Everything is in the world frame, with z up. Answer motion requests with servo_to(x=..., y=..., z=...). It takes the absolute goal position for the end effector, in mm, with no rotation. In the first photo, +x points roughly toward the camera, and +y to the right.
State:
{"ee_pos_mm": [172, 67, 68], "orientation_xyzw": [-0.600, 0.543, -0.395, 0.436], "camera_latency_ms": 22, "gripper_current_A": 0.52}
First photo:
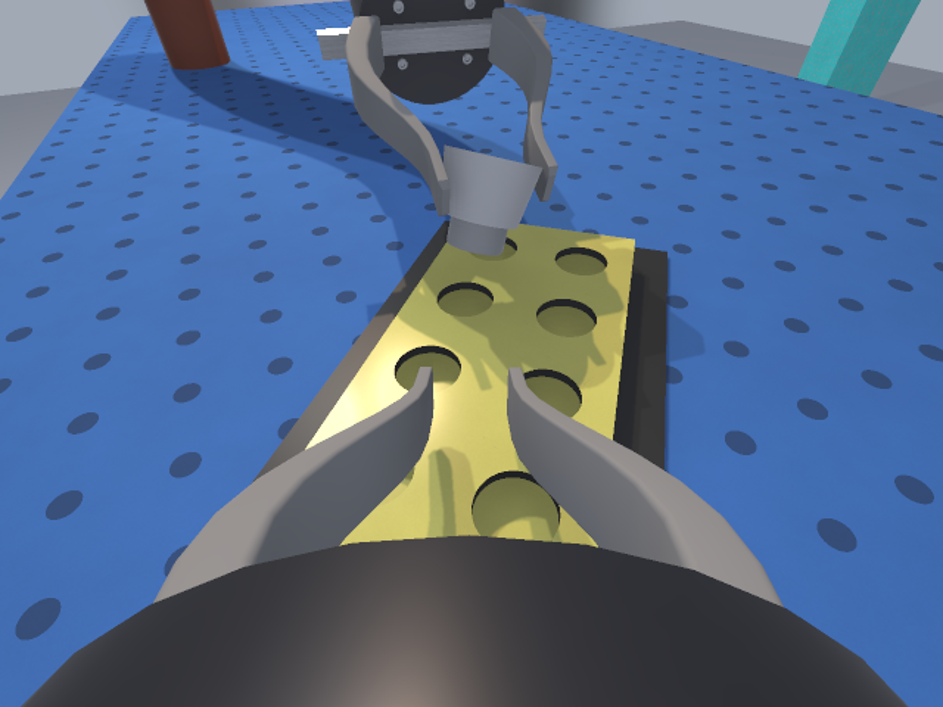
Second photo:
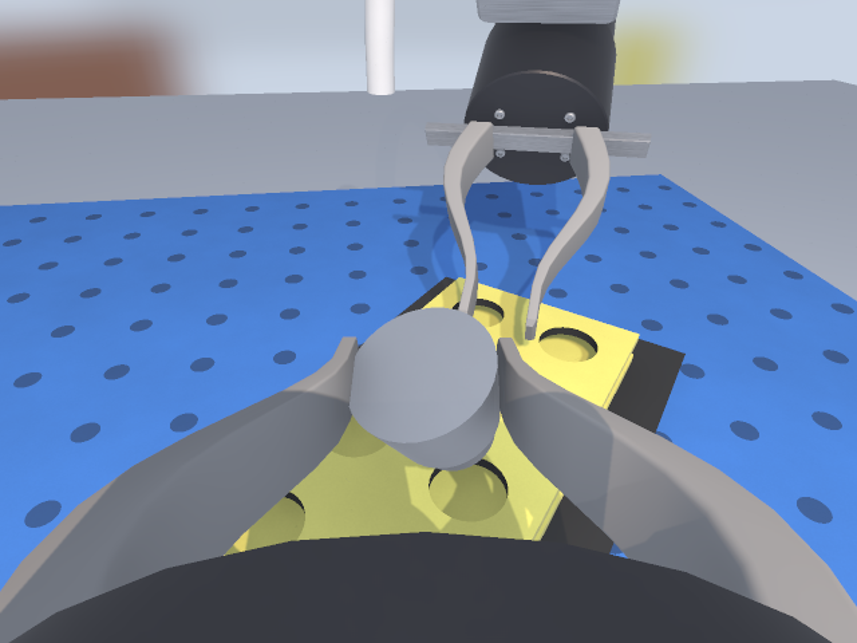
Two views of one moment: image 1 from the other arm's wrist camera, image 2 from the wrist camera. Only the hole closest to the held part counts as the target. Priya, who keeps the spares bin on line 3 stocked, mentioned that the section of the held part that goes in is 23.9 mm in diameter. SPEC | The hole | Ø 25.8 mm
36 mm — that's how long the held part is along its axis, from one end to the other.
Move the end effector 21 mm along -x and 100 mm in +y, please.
servo_to(x=151, y=167, z=68)
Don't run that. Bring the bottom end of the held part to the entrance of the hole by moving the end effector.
servo_to(x=173, y=62, z=43)
